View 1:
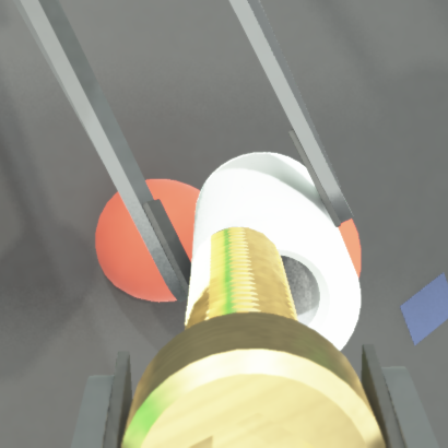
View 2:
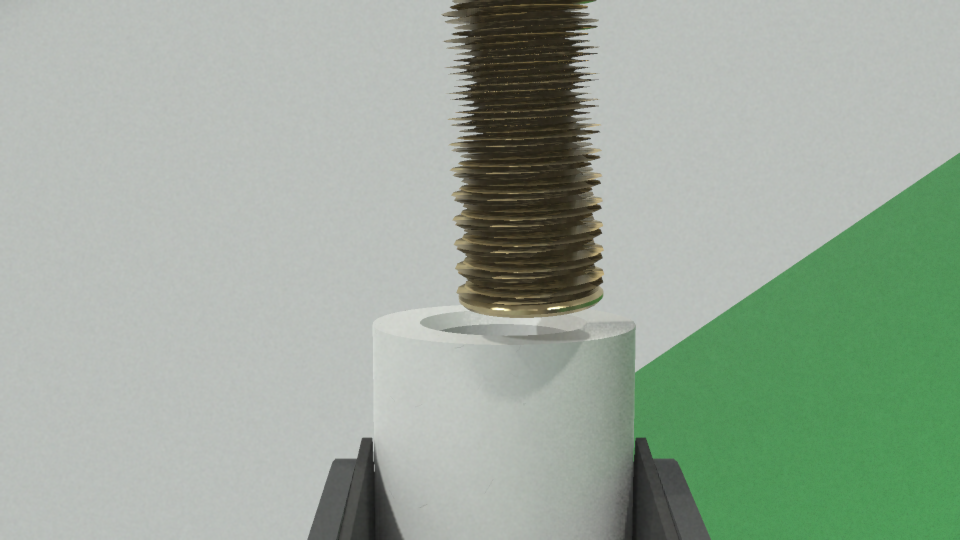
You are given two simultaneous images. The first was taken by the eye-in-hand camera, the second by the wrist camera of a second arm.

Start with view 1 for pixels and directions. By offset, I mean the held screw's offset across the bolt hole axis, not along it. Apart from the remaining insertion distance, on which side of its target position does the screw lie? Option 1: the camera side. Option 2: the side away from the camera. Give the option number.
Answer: 1
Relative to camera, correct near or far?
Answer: Far
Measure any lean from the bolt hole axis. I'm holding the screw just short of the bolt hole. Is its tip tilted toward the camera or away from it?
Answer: Away from the camera.
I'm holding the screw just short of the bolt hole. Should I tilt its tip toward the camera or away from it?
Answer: Toward the camera.
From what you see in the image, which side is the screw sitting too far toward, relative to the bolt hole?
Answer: The left
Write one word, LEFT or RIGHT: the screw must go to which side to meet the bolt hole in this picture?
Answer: RIGHT
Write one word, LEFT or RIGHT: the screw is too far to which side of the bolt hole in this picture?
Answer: LEFT
